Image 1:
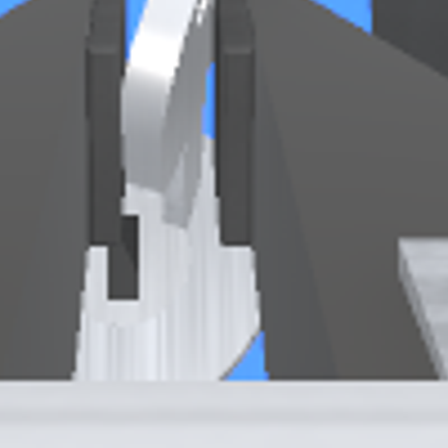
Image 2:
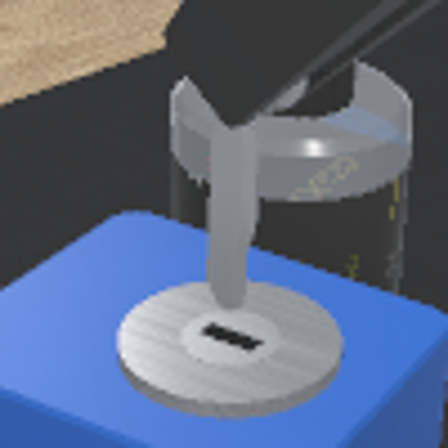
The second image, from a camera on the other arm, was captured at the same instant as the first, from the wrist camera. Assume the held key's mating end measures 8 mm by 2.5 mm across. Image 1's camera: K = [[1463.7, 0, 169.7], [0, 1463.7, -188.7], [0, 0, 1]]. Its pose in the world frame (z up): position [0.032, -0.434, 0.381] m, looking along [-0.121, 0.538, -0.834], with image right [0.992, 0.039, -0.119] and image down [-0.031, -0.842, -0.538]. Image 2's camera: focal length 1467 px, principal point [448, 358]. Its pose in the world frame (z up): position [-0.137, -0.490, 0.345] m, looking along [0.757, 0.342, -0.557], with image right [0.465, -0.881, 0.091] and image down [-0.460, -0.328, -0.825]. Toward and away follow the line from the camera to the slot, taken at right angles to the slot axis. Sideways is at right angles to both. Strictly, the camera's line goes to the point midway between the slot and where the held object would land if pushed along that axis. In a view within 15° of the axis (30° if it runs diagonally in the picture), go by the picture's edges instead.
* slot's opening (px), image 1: [123, 257]
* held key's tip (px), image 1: [179, 215]
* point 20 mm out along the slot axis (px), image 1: [91, 195]
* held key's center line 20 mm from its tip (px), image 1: [180, 141]
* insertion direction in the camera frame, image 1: [0.12, 0.54, 0.83]
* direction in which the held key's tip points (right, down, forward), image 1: [0.00, 0.57, 0.82]
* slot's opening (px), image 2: [231, 337]
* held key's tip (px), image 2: [230, 306]
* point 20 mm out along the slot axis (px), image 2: [232, 212]
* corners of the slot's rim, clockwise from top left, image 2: [198, 333], [211, 322], [263, 341], [251, 352]
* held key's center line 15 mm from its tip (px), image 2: [234, 209]
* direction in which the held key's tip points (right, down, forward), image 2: [-0.11, 0.89, 0.45]
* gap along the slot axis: 0.7 mm
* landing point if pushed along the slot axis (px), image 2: [230, 310]
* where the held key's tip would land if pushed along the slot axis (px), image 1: [179, 217]
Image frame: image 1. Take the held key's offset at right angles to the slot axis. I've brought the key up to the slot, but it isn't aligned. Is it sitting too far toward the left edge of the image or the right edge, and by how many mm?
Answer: The right edge, 7.0 mm
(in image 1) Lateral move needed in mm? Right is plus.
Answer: -7.0 mm
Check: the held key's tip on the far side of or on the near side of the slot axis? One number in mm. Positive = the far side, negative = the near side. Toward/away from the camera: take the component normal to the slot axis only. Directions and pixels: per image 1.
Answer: 1.2
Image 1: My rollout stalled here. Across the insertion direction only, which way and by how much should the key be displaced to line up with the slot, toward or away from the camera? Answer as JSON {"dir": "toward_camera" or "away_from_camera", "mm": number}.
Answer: {"dir": "toward_camera", "mm": 1.2}
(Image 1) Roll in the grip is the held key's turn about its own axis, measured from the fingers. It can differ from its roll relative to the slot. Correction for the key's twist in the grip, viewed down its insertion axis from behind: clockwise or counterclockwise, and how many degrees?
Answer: Counterclockwise 17.2°
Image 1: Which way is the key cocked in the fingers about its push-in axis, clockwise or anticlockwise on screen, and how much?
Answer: clockwise, 17.2°
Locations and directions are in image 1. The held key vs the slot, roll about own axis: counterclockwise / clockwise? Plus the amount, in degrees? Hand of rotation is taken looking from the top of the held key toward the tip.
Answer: 17.2 deg clockwise
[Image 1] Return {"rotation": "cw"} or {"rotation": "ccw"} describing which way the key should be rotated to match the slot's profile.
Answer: {"rotation": "ccw"}
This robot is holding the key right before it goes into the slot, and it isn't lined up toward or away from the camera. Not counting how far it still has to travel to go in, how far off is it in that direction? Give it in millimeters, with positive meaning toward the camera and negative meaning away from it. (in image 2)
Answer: -7.1 mm
